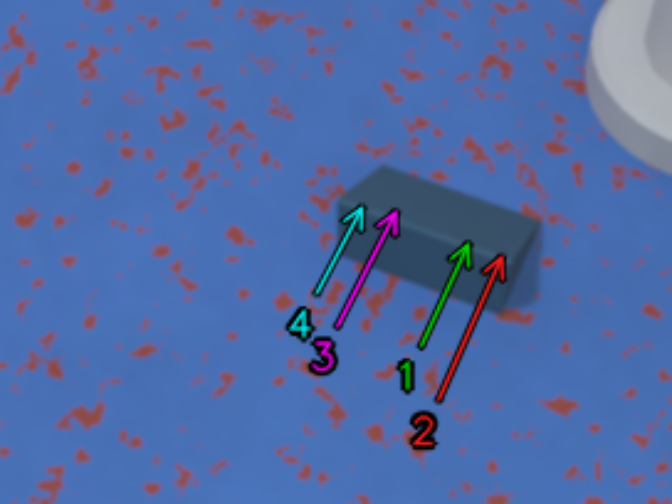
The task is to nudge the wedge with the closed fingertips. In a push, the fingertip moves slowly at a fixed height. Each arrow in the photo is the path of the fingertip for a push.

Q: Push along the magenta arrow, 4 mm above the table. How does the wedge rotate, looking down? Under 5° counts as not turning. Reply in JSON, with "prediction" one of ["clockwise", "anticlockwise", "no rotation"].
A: {"prediction": "clockwise"}
